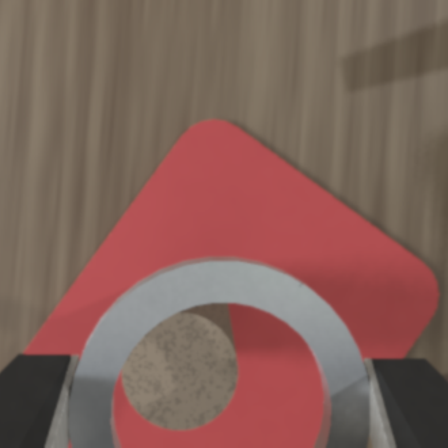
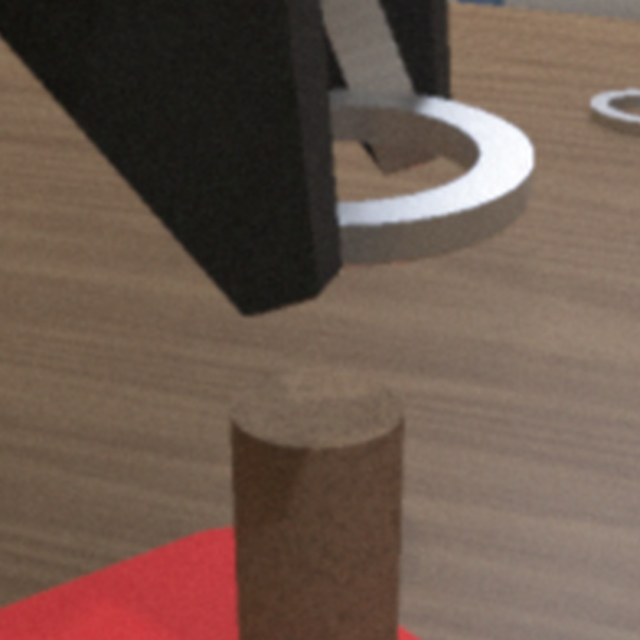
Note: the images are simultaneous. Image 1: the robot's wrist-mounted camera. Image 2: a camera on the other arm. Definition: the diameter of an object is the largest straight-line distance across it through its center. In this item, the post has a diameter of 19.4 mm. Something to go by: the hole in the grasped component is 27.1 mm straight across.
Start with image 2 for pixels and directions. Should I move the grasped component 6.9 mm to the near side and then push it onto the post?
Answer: Not yet. That move goes the wrong way. Tilt the grasped component's rear end 3 degrees to the far side, pivoting on its leading end. Shift the grasped component 6.9 mm to the far side. Then guide it straight on.

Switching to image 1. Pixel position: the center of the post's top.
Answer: (179, 371)

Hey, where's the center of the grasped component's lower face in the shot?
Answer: (219, 402)

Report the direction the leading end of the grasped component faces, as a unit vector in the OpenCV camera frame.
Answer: [-0.07, 0.04, 1.00]

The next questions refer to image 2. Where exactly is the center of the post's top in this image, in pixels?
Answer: (317, 406)

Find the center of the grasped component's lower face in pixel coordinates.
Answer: (342, 188)

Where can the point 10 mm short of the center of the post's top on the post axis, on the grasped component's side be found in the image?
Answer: (317, 323)

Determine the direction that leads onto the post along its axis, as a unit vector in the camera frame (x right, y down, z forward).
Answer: [-0.01, 0.88, 0.47]

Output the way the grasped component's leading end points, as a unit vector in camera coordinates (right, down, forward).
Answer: [0.01, 0.85, 0.52]

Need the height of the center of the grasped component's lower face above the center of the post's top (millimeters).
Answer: 27.6 mm

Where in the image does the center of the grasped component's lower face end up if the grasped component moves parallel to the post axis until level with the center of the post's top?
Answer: (341, 435)

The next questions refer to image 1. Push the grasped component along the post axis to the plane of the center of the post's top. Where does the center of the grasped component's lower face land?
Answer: (215, 344)

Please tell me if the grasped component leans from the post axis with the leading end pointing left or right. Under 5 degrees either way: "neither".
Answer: neither
